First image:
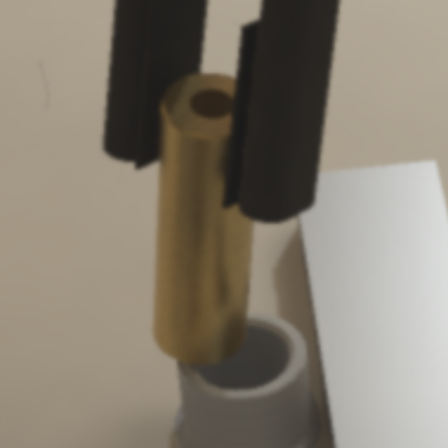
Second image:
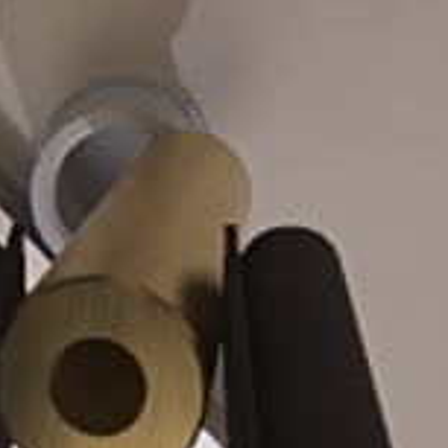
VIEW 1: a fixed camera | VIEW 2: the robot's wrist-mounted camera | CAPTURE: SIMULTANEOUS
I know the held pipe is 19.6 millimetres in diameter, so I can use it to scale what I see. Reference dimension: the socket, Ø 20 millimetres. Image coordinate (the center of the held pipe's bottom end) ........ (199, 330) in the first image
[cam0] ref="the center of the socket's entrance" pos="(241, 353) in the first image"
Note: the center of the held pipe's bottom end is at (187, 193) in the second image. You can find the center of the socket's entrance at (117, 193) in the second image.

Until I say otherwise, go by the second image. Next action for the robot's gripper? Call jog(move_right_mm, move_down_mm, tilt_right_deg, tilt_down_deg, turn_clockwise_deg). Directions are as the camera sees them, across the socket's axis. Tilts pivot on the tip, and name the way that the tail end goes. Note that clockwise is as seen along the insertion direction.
jog(-10.7, 0.4, 8, -1, 0)
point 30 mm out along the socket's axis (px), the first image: (231, 243)
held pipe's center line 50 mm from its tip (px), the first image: (209, 152)
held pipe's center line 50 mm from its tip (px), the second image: (124, 328)
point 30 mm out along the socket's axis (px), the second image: (101, 256)
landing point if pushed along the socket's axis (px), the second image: (187, 190)
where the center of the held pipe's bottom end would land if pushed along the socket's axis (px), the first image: (200, 335)
